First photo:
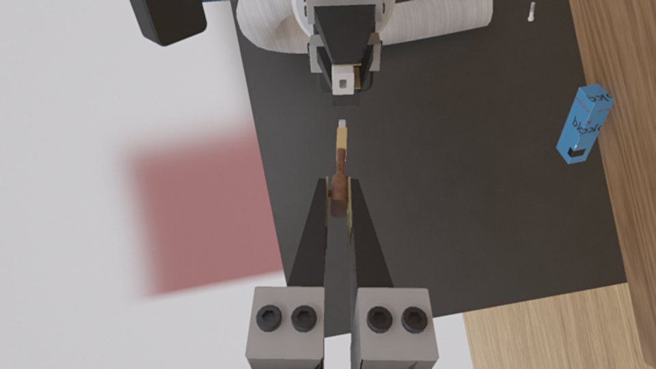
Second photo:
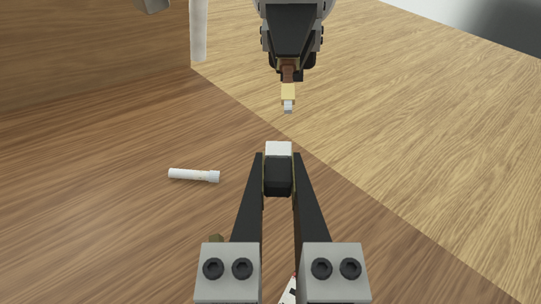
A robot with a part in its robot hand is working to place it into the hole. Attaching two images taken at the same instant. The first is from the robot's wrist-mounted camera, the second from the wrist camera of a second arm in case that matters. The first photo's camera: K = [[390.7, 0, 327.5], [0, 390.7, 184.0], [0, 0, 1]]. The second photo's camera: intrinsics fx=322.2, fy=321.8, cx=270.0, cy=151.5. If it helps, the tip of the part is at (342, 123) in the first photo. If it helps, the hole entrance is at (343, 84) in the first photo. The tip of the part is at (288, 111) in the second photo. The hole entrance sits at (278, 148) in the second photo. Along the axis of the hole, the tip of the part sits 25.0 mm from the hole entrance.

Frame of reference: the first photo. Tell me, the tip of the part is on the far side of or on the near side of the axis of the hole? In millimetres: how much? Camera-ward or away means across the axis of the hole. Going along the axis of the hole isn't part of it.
4.4 mm to the far side

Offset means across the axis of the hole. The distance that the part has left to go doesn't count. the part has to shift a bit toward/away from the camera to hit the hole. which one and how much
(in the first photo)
toward, 4.4 mm

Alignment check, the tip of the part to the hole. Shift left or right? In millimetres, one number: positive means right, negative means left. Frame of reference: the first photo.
0.8

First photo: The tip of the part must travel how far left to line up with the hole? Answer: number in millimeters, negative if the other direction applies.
-0.8
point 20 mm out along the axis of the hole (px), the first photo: (343, 108)
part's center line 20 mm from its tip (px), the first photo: (341, 153)
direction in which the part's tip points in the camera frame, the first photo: [0.05, -0.72, 0.70]
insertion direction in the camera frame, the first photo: [0.01, -0.72, 0.69]
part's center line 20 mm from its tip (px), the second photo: (287, 86)
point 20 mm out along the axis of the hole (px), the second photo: (279, 119)
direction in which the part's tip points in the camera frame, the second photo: [-0.03, 0.76, -0.64]
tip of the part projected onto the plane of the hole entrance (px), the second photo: (288, 148)
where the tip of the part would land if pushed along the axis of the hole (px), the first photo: (341, 92)
